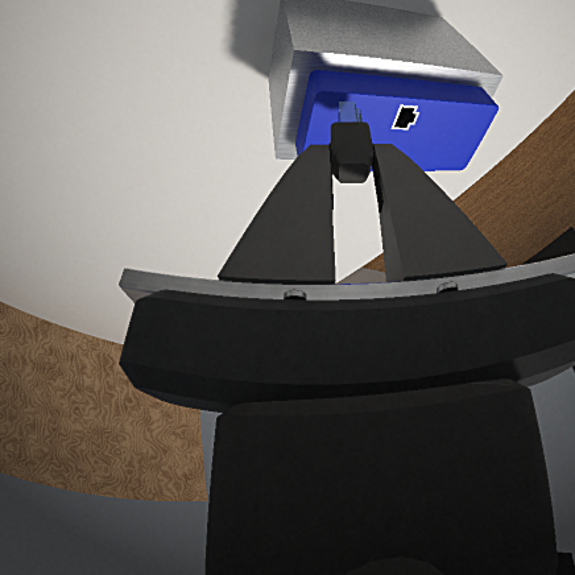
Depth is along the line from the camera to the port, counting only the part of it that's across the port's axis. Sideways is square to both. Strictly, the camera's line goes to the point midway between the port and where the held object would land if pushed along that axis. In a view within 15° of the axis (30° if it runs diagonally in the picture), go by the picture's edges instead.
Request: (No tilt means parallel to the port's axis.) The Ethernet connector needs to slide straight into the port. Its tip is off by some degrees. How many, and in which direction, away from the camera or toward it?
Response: 5 degrees, away from the camera.
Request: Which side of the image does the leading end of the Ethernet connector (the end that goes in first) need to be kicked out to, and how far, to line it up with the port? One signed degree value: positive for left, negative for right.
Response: 7°
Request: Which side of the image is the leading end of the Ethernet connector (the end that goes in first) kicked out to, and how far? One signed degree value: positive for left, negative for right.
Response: -7°
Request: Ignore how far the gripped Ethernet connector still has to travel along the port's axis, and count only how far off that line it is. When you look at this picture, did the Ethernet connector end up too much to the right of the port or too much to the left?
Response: left
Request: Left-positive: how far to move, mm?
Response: -22.3 mm
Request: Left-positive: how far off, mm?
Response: 22.3 mm
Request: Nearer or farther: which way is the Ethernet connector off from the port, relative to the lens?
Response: Nearer
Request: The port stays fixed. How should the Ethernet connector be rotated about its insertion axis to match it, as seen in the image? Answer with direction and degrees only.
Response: clockwise 11 degrees
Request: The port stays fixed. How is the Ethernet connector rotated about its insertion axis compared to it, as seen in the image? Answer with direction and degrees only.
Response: counterclockwise 11 degrees
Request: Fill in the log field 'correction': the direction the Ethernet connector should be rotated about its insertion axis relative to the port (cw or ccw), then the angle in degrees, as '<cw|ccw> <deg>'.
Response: cw 11
